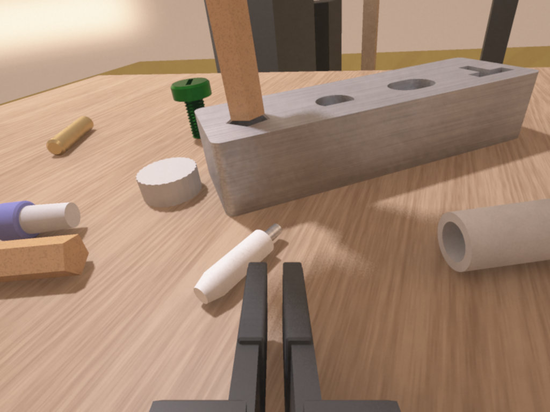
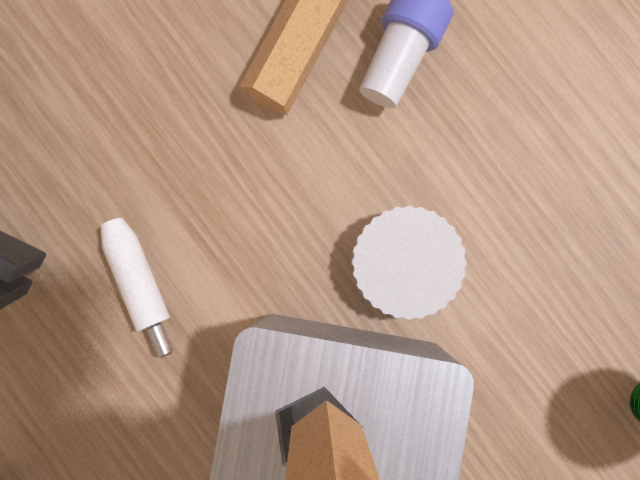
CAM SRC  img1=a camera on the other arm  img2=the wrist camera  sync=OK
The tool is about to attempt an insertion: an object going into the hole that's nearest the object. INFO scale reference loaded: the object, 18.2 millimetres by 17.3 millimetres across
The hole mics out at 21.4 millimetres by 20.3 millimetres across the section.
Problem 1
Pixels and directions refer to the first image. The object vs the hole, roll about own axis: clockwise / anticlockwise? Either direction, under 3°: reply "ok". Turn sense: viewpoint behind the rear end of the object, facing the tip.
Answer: anticlockwise
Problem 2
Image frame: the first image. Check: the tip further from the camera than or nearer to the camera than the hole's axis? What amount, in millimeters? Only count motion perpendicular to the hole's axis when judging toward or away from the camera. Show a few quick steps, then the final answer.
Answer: The first image: tip at [247, 115], hole at [248, 118]
The second image: tip at [326, 437], hole at [316, 433]
Let g be the gap along the axis, d the offset away from the first image's camera, and s the offset to the right in the first image
s ≈ -0.3 mm
In the first image it looks 1.5 mm out along the axis: 0.95 g + 0.31 d = 1.5
In the second image it looks 2.8 mm across the axis (right is positive): 0.97 d - 0.25 s = 2.8
Solving: g = 0.7 mm, d = 2.8 mm
Final answer: 2.8 mm further
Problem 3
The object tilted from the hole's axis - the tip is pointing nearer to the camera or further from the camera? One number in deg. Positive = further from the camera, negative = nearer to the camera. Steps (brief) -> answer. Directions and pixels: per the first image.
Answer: If it were straight, the object would be seen about 73° from end-on
It's seen about 75° from end-on
Its rear end leans 75 - 73 = 2° further from the camera, so its tip points nearer to the camera
Final answer: -2
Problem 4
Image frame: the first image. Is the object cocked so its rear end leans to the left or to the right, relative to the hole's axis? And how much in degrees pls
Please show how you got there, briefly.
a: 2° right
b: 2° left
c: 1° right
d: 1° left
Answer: Tip at [247, 115]
50 mm back along its center line: [227, 8]
If it were straight, that would be at [231, 8]
The difference has a component of 3.7 px to the left
At about 2.19 px/mm, that's 3.7 / 2.19 = 1.7 mm
Its rear end leans asin(1.7 / 50) = 2° that way, so its tip points to the right
Final answer: b
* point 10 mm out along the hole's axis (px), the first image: [245, 99]
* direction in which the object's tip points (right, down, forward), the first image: [0.14, 0.85, 0.51]
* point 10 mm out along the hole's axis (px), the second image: [314, 445]
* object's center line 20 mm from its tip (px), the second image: [329, 462]
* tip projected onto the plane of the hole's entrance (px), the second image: [326, 436]
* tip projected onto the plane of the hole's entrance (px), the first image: [247, 117]
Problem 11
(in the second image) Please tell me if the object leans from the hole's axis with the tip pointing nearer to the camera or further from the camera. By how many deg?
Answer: 1° further
